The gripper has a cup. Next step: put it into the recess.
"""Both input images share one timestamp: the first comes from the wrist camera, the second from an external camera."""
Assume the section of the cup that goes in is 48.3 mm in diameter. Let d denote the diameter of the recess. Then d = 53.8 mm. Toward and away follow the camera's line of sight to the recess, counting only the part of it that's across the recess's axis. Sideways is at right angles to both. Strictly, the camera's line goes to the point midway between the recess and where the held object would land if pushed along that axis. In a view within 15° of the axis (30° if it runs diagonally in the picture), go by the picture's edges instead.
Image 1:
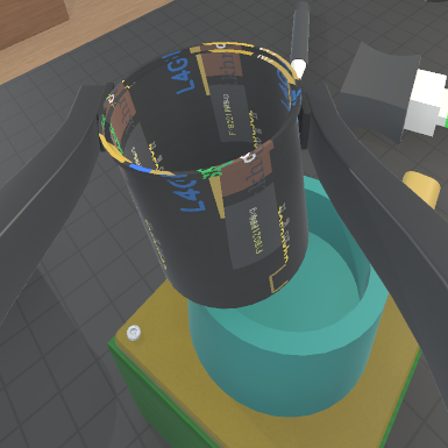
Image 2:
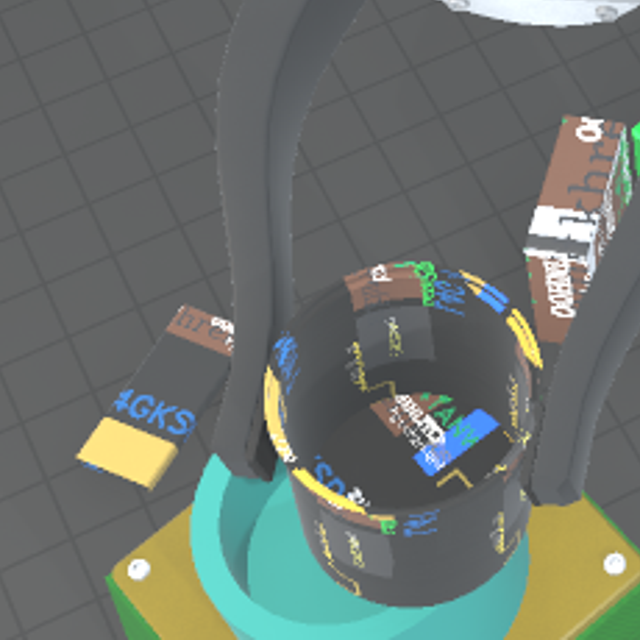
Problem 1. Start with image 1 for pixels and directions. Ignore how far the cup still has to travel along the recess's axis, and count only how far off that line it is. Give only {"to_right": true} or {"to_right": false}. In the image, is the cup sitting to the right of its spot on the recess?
{"to_right": false}
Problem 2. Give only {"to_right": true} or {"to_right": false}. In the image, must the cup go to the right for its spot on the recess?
{"to_right": true}
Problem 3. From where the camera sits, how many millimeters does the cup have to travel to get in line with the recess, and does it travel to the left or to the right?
18 mm, to the right
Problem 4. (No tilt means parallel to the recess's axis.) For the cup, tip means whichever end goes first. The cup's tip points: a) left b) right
b
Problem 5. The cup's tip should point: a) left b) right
a
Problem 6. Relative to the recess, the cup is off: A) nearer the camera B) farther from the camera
A
